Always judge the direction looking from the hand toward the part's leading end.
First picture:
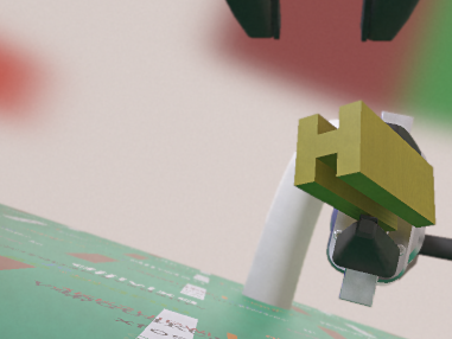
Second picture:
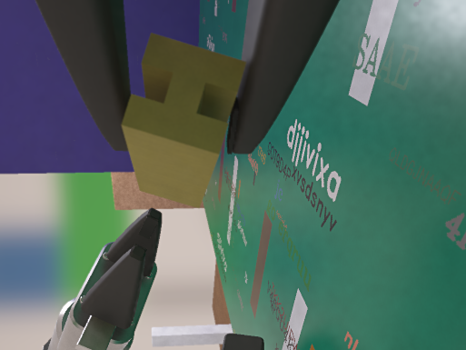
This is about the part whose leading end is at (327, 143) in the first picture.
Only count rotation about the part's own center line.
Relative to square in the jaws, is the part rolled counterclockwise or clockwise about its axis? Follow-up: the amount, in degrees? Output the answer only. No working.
15° clockwise
